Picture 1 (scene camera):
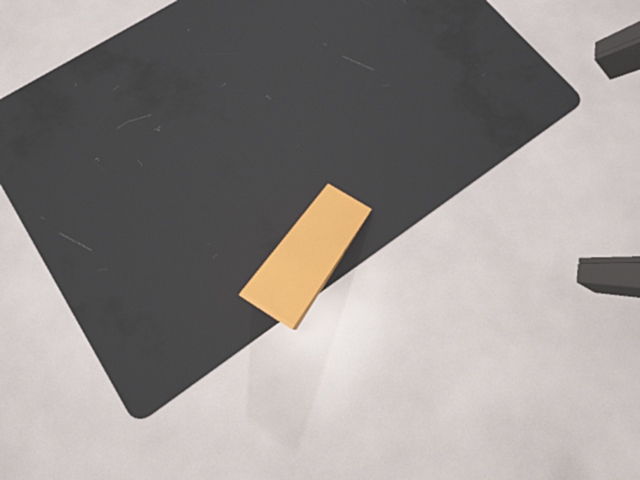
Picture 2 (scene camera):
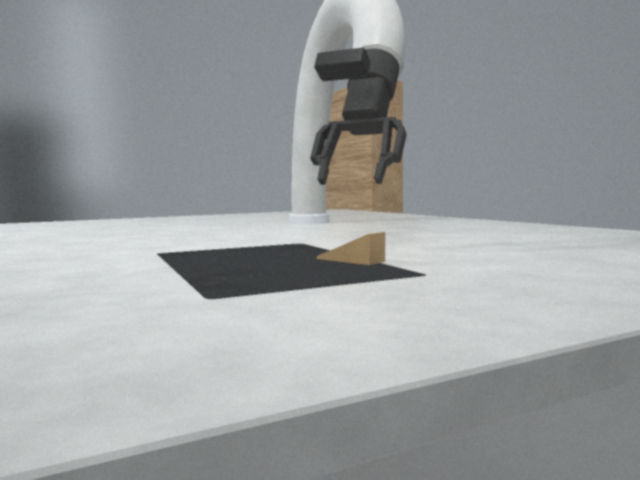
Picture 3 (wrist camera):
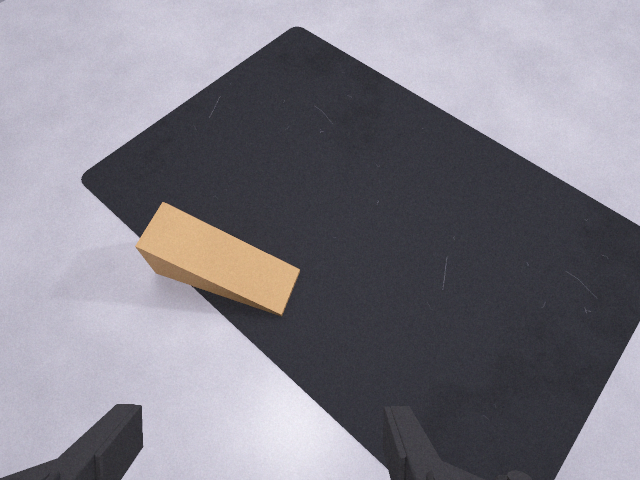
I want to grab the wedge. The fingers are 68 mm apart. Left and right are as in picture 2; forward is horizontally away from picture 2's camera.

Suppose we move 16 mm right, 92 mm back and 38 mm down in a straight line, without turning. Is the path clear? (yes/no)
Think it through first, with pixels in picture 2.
Path of the gripper's tip: (348, 181) to (369, 216)
Height above the table: 86 mm to 47 mm
Nothing is in the way.
Answer: yes
